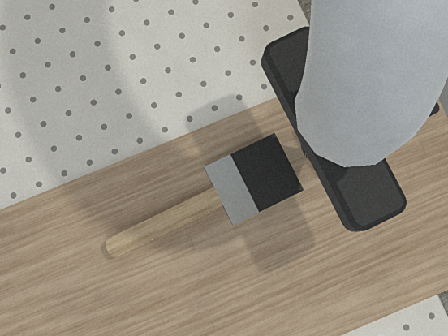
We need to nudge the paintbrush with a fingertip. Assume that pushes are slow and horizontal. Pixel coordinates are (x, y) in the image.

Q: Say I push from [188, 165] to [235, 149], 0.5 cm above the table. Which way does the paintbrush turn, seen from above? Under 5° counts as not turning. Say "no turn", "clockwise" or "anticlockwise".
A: no turn
